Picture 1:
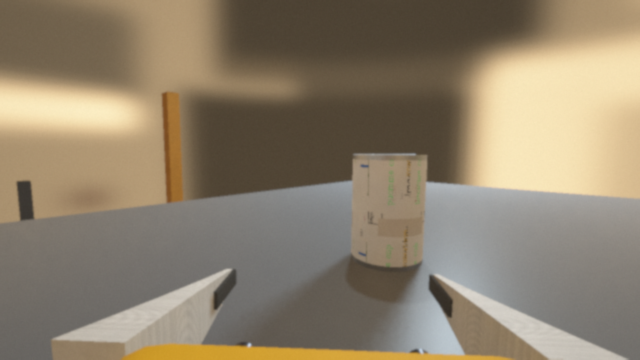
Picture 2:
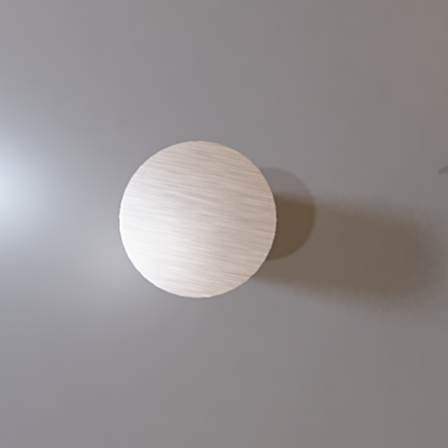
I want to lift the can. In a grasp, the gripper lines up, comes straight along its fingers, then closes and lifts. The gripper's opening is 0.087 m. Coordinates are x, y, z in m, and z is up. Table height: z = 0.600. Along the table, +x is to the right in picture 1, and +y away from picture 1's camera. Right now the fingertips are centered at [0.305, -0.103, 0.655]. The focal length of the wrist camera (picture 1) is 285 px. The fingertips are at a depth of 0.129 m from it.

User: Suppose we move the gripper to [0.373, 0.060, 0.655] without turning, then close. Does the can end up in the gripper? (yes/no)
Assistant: yes

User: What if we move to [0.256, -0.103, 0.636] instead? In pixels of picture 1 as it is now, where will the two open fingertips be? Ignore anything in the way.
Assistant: [133, 314] and [319, 320]

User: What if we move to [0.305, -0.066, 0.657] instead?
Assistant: [254, 245] and [404, 248]
